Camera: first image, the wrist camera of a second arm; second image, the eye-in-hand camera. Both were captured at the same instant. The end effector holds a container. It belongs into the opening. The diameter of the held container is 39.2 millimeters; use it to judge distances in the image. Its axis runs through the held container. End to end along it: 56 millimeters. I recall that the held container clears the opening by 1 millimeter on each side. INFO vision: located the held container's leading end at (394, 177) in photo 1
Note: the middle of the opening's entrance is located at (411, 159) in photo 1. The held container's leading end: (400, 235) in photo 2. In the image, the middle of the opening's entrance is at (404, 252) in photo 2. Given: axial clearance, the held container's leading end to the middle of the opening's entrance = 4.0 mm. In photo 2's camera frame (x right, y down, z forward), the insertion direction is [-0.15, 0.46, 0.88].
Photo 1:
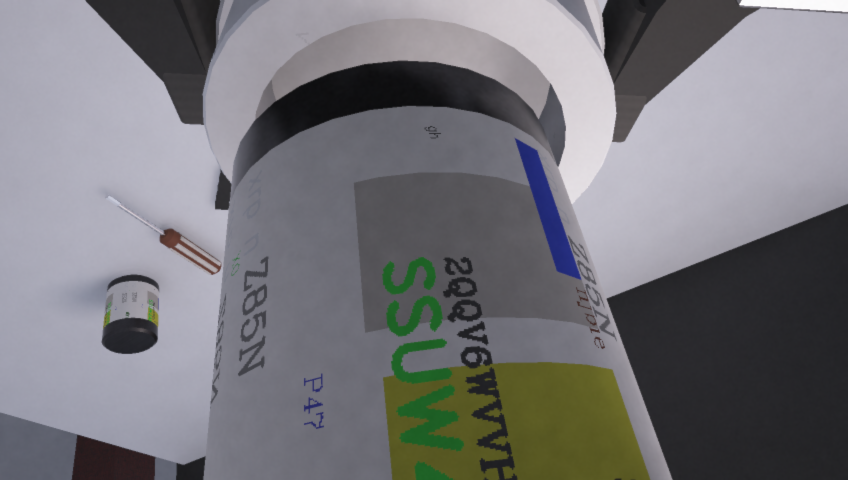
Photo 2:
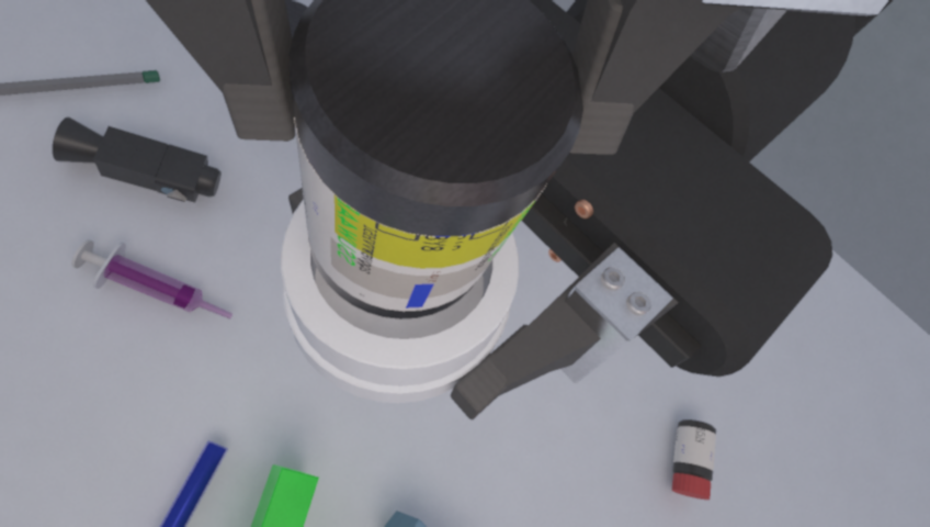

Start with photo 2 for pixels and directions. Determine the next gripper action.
Swing the container's back end 4° to the left and 6° further from the camera, pivoting on its leading end. Shift the container 0.0011 m to the right and 0.0020 m nearer to the camera. Then slide it straight in.
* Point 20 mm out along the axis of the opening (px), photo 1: (410, 288)
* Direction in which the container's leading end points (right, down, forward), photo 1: [-0.13, -0.83, 0.53]
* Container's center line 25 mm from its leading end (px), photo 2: (415, 179)
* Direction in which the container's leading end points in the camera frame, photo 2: [-0.21, 0.35, 0.91]
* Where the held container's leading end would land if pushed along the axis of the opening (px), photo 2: (399, 244)
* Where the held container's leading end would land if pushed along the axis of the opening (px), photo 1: (394, 155)
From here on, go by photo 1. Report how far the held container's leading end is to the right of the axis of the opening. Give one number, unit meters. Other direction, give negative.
-0.0022
